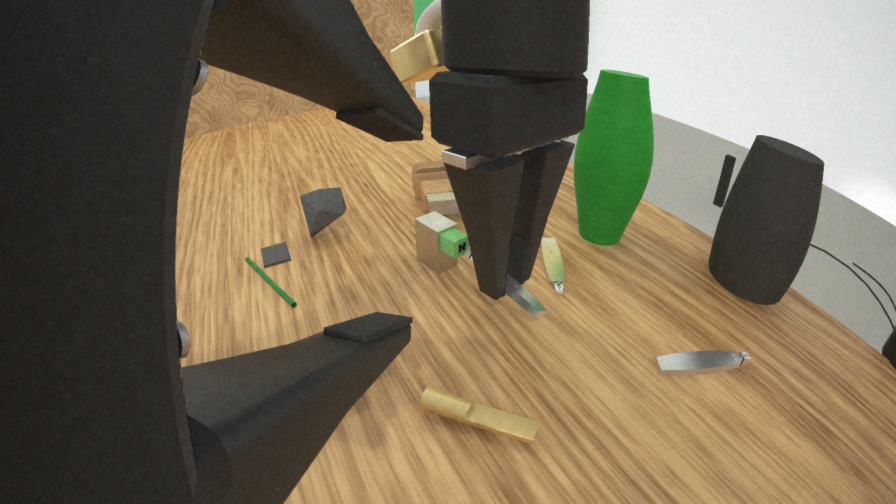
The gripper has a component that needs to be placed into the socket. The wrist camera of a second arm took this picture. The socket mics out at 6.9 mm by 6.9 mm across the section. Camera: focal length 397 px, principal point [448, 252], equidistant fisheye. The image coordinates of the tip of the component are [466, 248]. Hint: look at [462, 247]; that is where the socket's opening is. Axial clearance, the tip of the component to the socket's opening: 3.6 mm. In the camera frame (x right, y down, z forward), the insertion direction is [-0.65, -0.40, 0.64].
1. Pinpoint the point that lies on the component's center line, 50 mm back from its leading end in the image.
[515, 290]
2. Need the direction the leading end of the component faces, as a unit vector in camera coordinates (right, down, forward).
[-0.57, -0.52, 0.63]
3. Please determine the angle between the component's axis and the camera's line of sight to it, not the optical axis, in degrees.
52°
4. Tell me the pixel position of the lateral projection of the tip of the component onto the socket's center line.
[465, 249]
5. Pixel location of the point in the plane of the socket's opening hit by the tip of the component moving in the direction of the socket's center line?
[463, 246]
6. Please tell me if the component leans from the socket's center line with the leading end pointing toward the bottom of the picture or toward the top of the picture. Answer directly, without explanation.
up
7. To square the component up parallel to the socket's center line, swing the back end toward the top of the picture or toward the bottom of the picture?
up
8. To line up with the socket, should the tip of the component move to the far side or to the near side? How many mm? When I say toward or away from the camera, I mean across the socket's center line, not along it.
near side, 1 mm
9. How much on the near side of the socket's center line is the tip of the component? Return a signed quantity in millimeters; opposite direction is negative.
-1
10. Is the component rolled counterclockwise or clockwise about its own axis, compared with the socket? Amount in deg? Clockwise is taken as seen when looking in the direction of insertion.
Unclear from this view: probably between 48° clockwise and 5° clockwise. I'd look again from closer, or from another side.
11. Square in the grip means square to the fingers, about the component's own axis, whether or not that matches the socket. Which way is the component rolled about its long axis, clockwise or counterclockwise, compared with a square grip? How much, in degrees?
Hard to tell from this view: somewhere between 48° clockwise and 5° clockwise. A closer look or another angle would help.
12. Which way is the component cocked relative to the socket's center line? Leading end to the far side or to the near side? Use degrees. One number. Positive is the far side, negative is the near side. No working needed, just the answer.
0
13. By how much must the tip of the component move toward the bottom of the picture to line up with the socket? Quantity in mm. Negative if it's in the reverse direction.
+1
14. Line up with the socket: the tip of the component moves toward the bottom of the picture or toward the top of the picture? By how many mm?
down, 1 mm
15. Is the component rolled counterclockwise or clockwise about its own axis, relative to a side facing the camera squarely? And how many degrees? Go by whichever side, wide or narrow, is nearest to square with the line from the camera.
Unclear from this view: probably between 13° clockwise and 30° counterclockwise. A closer look or another angle would help.
